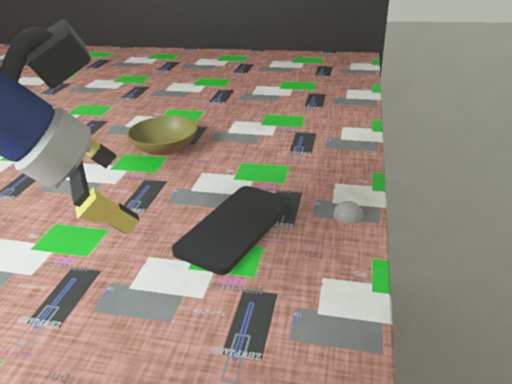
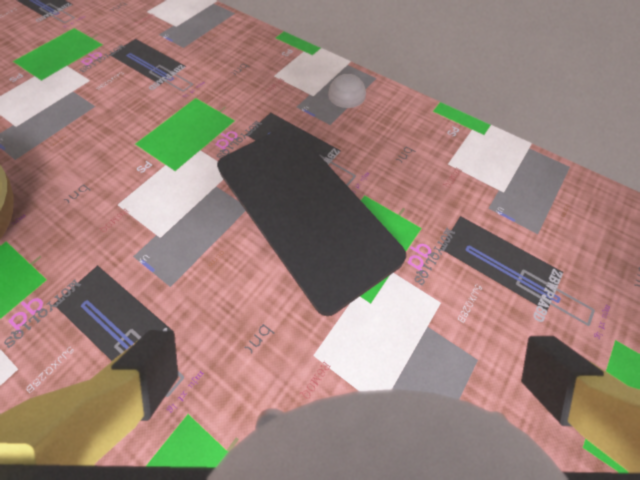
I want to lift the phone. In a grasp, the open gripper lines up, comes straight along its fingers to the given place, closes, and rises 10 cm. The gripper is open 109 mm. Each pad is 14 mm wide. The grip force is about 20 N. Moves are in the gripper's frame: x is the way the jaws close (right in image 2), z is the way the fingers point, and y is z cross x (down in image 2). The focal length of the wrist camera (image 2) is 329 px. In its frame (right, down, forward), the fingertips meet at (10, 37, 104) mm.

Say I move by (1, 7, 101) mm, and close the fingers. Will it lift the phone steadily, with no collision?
No
